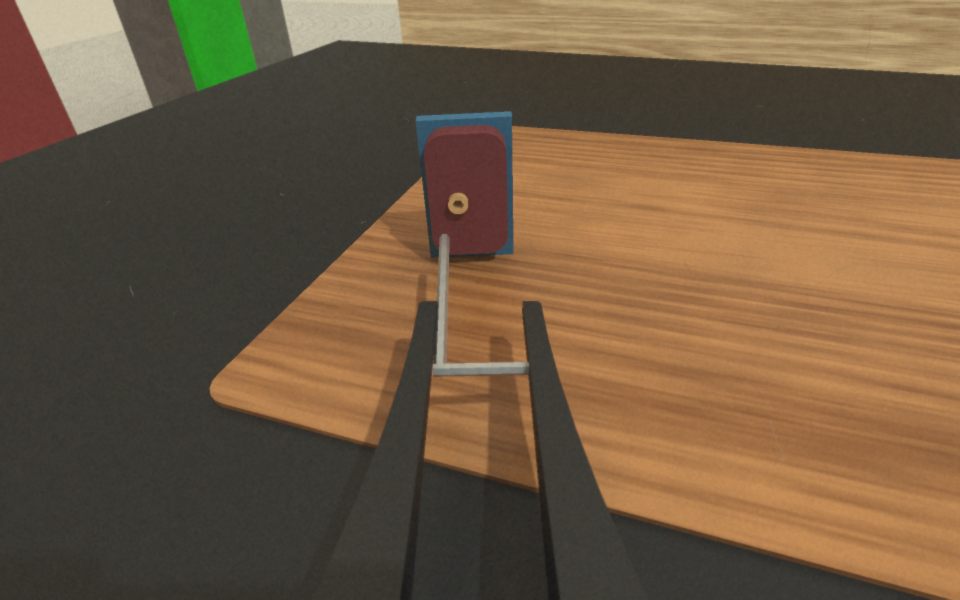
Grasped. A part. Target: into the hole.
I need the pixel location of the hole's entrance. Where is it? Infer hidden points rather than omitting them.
(458, 205)

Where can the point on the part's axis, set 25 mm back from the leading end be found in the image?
(443, 279)

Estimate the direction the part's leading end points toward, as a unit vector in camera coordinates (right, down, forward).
[-0.03, -0.61, 0.79]

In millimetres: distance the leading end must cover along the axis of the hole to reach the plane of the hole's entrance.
17 mm

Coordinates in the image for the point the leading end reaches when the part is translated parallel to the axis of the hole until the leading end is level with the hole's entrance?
(446, 215)

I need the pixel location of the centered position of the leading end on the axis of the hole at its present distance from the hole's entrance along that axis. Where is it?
(457, 227)

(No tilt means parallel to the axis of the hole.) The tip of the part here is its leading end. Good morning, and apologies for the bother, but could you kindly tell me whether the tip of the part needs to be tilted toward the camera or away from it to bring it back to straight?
Away

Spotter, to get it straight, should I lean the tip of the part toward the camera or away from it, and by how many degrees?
Away from the camera, 2°

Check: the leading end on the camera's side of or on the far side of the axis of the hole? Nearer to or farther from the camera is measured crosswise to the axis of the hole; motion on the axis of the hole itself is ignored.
far side

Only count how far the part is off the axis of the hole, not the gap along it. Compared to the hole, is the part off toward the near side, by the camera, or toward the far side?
Toward the far side, 4 mm.

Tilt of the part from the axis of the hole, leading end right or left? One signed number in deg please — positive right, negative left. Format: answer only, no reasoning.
-1

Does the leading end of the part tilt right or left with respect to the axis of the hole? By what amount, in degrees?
1 degree left

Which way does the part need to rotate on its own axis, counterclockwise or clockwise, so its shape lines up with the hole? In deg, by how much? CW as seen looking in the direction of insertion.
Hard to tell from this view: probably between 17 degrees clockwise and 11 degrees counterclockwise. A closer look or another angle would help.

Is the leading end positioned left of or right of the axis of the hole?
left

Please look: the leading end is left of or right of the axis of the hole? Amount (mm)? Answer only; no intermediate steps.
4 mm left

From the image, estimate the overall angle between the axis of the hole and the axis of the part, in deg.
2
